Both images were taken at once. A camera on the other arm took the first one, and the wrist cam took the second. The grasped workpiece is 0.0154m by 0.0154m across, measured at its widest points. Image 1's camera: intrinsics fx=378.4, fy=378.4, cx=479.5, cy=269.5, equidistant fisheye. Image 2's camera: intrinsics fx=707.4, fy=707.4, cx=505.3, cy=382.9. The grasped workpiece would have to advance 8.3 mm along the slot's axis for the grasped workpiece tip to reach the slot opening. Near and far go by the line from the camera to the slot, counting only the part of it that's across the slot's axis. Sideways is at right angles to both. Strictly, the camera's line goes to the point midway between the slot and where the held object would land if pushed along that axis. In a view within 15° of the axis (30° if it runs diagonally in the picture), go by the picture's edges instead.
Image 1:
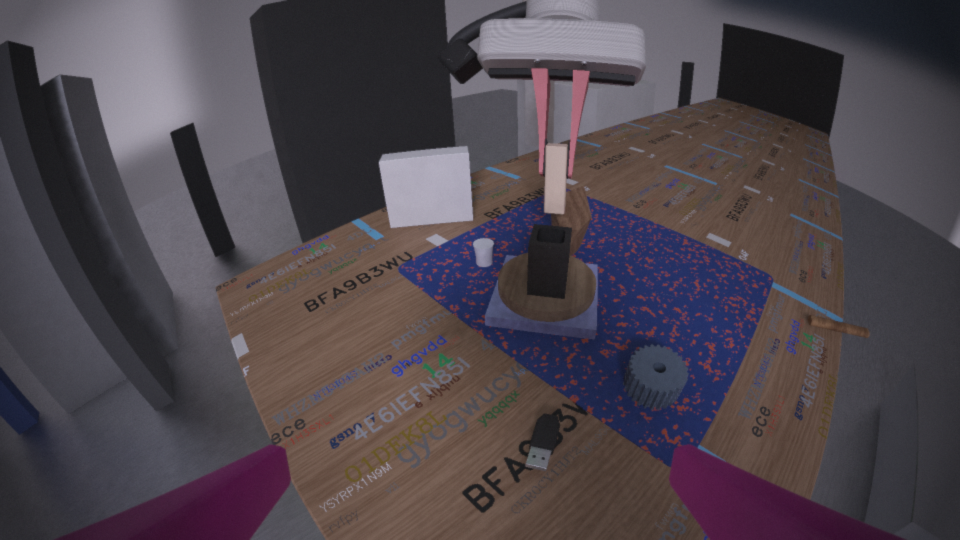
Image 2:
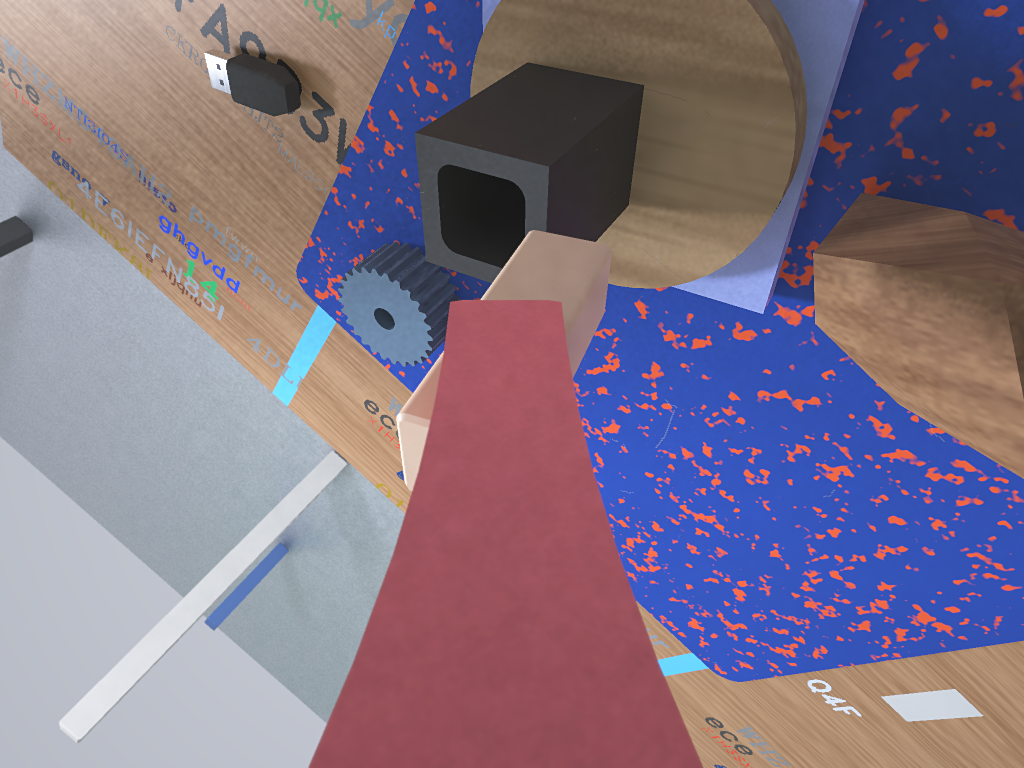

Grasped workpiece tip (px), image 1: [554, 210]
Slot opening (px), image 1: [551, 235]
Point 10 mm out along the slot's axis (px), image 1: [551, 223]
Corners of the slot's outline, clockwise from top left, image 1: [539, 227], [565, 230], [564, 244], [535, 241]
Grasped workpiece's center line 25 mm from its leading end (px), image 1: [555, 179]
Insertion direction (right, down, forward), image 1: [0.05, 0.81, 0.59]
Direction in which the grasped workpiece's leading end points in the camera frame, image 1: [0.03, 0.89, 0.46]
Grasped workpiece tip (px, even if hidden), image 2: [567, 272]
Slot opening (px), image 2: [481, 219]
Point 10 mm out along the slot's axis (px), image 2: [453, 242]
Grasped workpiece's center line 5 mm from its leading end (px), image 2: [559, 287]
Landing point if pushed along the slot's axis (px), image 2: [587, 251]
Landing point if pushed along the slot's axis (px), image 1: [554, 220]
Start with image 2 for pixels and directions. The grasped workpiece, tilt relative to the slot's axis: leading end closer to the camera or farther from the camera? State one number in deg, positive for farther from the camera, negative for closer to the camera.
+6
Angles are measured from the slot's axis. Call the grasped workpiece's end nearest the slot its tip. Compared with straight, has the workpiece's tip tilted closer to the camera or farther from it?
Farther from the camera.
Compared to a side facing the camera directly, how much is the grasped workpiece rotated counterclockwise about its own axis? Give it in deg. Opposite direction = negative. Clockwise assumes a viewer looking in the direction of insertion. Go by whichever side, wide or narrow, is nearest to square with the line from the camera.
+22
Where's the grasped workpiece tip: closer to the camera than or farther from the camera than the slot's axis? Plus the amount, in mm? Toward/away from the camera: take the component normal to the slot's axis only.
14.1 mm closer
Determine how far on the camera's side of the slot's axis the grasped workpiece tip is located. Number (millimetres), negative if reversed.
+14.1
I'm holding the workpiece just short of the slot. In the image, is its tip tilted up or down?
Up
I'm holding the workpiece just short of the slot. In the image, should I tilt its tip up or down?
Down
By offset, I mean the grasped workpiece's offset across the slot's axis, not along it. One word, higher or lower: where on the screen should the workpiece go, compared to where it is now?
higher
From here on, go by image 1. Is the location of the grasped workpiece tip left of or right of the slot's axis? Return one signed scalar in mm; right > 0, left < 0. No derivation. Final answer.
+1.6
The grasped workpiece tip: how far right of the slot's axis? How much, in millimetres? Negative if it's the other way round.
+1.6
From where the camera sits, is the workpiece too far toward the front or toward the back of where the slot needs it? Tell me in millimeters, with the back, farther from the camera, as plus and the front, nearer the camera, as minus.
+23.3 mm
